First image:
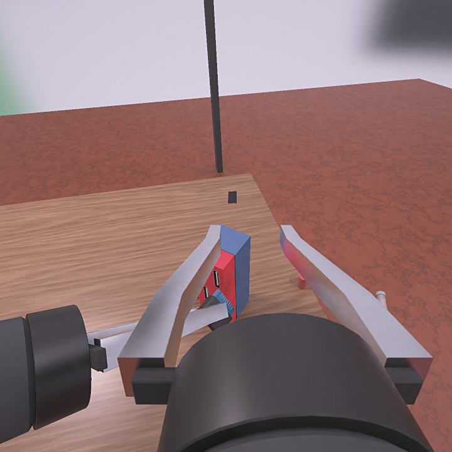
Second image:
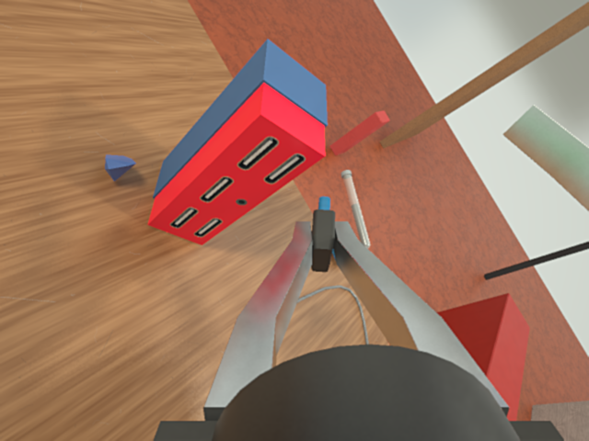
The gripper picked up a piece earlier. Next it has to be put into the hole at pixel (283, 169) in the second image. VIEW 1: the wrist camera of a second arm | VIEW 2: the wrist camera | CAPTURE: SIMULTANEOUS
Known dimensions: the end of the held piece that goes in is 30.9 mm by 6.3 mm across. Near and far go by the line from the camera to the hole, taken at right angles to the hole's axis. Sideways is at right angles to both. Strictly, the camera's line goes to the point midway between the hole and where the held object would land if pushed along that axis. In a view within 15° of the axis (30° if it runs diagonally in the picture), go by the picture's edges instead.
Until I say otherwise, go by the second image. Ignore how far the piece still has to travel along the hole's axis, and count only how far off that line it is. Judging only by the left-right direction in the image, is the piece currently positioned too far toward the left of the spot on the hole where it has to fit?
No

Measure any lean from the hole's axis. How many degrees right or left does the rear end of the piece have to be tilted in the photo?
3° right.

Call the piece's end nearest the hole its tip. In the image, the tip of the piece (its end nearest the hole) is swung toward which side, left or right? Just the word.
right

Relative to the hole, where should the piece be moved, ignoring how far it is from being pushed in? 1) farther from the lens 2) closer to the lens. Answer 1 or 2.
2

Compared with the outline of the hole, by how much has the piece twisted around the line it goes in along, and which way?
Anticlockwise, 41°.

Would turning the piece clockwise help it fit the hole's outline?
Yes.

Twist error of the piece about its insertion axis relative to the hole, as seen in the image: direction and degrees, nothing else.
counterclockwise 41°
